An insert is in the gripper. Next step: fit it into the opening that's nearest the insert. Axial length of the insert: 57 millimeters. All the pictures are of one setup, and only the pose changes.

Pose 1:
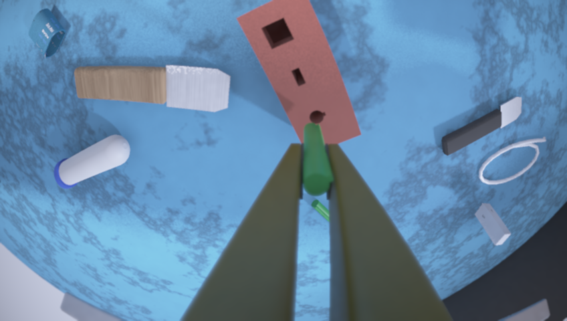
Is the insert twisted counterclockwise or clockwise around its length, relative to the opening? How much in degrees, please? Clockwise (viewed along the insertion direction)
5° counterclockwise
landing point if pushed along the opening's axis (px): (309, 123)

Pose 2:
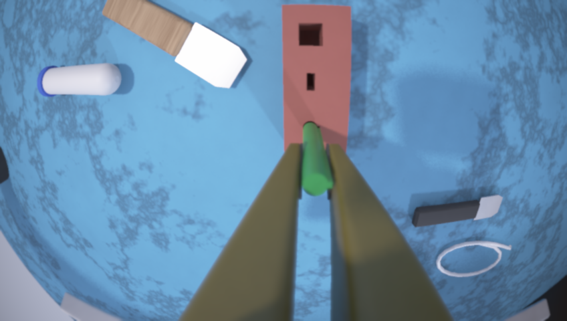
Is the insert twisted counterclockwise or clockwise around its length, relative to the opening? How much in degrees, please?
0°
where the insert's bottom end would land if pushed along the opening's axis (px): (310, 128)

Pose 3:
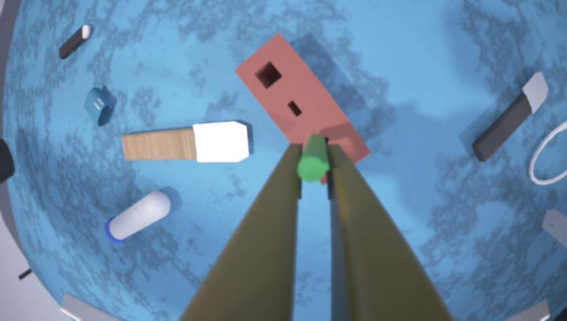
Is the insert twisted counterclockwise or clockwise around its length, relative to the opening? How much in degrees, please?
24° clockwise
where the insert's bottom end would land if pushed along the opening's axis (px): (316, 137)

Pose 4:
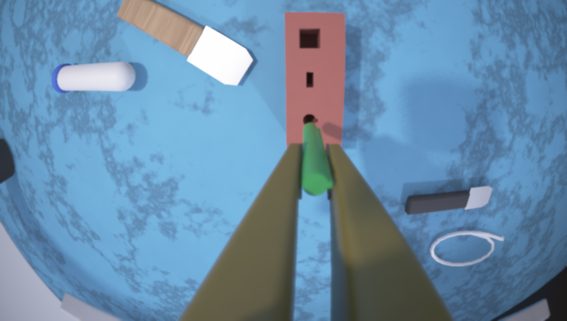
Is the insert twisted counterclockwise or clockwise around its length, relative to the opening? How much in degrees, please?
0°
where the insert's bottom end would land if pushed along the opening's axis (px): (309, 120)
